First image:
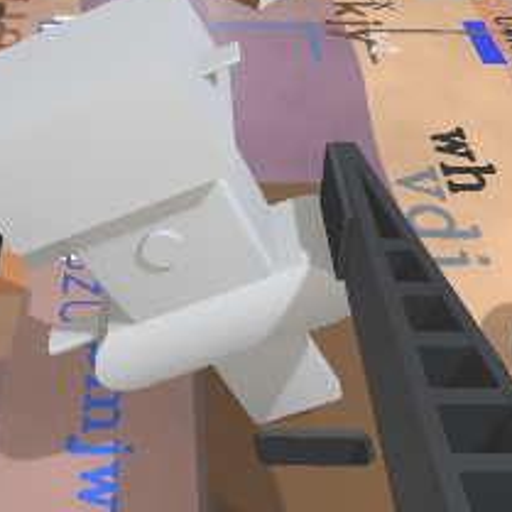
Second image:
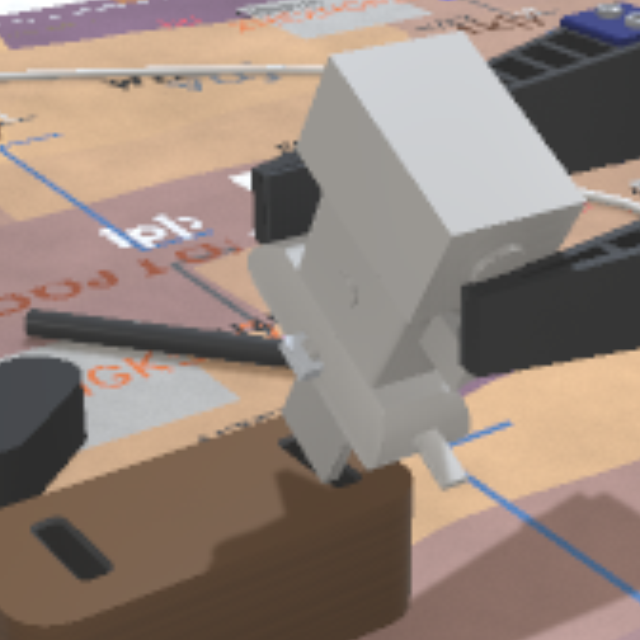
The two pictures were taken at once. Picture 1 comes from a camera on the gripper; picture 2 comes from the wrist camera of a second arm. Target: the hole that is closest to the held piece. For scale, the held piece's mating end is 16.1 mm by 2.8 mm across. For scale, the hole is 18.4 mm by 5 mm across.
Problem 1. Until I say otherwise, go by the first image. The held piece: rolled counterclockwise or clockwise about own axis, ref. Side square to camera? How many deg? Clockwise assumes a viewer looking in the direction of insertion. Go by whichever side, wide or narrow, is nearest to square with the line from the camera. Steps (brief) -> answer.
Across its tip, its midline runs from [258, 417] to [340, 391]
Square to the camera, that would run from [263, 433] to [333, 376]
So it's rolled about 25° clockwise
=> clockwise, 25 degrees

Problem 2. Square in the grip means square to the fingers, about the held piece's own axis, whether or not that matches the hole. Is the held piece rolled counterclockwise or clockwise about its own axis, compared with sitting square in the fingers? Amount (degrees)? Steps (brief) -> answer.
Across its tip, its midline runs from [258, 417] to [340, 391]
Square in the fingers, that would run from [258, 419] to [339, 390]
So it's rolled about 2° clockwise
=> clockwise, 2 degrees

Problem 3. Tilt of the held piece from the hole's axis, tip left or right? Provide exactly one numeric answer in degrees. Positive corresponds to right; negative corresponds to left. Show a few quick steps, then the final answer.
Tip at [298, 404]
50 mm back along its center line: [163, 208]
If it were straight, that would be at [327, 178]
The difference has a component of 157.2 px left
At about 6.7 px/mm, that's 157.2 / 6.7 = 23.5 mm
Its rear end leans asin(23.5 / 50) = 28° that way, so its tip points right
=> +28

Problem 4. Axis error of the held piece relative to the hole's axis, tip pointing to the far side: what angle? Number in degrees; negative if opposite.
+8

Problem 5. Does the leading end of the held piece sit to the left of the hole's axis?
yes

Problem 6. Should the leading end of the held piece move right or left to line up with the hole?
right

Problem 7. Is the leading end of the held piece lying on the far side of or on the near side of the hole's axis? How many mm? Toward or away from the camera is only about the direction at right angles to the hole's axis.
far side, 3.2 mm

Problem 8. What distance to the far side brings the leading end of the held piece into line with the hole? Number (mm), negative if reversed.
-3.2
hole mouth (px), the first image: [314, 447]
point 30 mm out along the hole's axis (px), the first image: [331, 321]
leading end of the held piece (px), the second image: [308, 446]
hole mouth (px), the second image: [319, 459]
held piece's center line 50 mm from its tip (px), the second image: [393, 264]
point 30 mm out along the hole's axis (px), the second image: [318, 307]
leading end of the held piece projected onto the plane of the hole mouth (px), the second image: [308, 472]
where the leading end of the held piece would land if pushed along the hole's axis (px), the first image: [296, 425]

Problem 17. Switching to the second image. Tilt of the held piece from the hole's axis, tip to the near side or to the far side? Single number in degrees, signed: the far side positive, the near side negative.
+25

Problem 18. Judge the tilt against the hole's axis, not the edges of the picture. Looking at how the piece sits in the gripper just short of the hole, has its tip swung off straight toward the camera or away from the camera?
Its tip has swung 25° away from the camera.

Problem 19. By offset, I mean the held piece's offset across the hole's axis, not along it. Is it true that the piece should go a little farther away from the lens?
Yes
